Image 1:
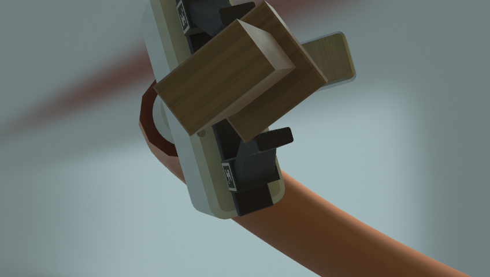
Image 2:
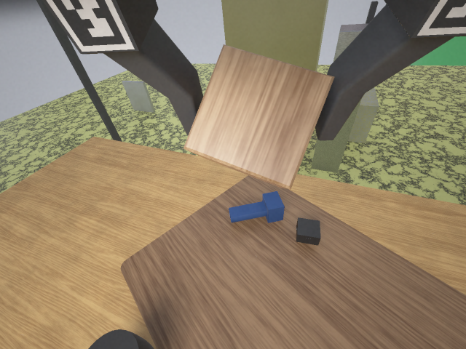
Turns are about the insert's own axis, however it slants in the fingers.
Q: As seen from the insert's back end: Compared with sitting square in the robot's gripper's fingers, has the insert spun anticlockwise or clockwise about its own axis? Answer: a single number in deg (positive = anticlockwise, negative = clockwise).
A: -21

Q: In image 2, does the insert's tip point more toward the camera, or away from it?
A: Away

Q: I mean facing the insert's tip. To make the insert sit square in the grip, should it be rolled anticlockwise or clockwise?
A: Clockwise

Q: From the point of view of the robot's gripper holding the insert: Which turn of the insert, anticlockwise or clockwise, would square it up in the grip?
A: Anticlockwise
